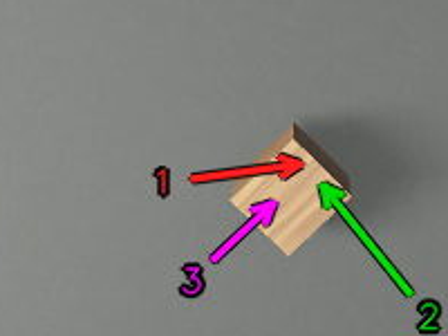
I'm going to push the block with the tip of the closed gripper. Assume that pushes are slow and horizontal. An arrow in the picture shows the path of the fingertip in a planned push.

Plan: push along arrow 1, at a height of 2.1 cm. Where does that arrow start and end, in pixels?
From (193, 178) to (299, 164)

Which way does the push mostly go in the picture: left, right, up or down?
right

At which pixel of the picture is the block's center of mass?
(291, 187)

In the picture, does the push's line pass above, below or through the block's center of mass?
Above it

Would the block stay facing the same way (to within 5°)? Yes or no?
No
